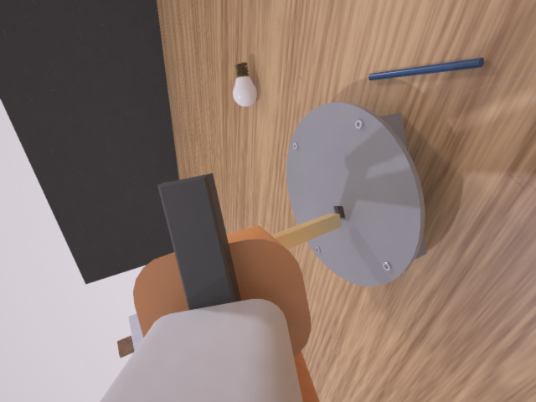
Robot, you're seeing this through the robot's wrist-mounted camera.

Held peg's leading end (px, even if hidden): [335, 219]
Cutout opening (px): [339, 212]
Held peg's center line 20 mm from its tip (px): [313, 228]
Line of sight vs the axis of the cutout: 52 degrees
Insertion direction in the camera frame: [0.87, -0.24, 0.43]
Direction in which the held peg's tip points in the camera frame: [0.80, -0.22, 0.55]
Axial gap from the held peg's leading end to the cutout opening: 6.2 mm
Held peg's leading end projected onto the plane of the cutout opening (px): [343, 217]
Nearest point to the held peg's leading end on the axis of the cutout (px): [332, 215]
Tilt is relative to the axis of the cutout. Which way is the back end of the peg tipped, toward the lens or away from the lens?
Toward the lens
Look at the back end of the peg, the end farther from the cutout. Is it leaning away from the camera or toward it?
Toward it
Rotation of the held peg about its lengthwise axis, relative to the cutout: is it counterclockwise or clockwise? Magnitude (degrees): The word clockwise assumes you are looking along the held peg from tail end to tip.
Can't tell exactly from this view: probably between 16 degrees clockwise and 13 degrees counterclockwise. A closer look or another angle would help.
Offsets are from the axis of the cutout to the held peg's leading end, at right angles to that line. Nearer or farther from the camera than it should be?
nearer
